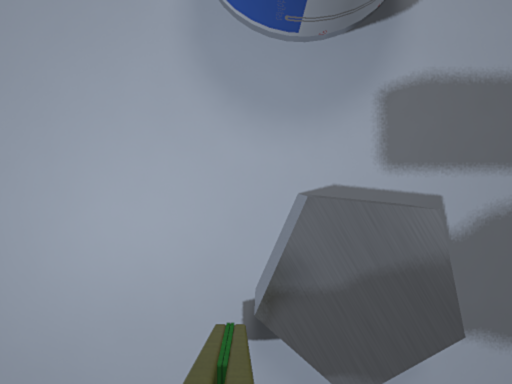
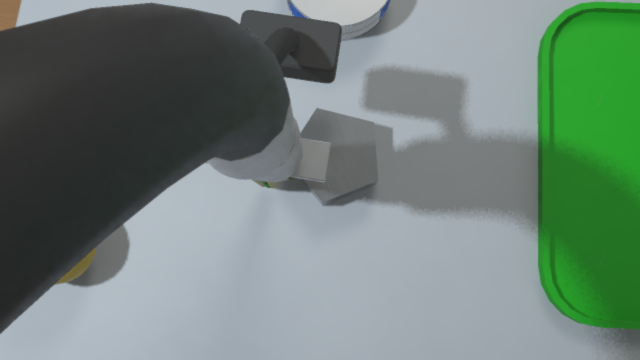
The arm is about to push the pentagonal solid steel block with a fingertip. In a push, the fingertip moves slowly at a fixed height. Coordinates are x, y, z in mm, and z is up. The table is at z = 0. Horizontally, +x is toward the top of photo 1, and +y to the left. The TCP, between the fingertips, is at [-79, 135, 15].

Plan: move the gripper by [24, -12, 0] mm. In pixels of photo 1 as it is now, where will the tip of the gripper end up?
[263, 280]

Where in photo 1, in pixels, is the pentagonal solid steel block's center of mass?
[351, 280]

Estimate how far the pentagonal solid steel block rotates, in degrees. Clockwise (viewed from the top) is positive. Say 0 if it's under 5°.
20
